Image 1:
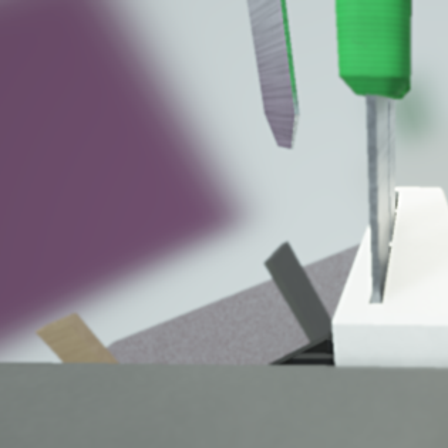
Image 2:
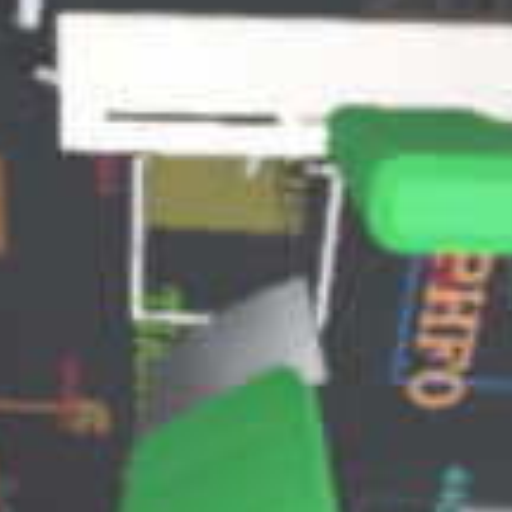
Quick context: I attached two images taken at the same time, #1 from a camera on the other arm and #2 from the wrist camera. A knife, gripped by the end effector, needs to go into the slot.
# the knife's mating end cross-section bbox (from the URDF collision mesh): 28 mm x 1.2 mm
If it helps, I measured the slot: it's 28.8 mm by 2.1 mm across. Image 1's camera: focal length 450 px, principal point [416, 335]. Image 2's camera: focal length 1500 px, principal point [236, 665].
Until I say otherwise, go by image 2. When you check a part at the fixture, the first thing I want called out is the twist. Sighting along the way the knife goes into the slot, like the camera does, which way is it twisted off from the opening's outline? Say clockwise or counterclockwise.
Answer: counterclockwise

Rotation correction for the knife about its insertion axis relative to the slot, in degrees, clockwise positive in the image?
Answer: +31

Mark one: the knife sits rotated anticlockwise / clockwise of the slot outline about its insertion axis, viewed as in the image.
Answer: anticlockwise

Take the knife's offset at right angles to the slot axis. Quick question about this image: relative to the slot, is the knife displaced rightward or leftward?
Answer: It's displaced rightward.

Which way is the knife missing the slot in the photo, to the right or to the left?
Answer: It's missing it to the right.

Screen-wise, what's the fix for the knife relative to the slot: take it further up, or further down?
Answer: Take it further up on the screen.

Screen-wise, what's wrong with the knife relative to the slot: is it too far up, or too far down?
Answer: It's too far down on the screen.

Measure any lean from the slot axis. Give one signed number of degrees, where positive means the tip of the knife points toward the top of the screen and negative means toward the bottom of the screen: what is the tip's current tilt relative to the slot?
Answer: 2
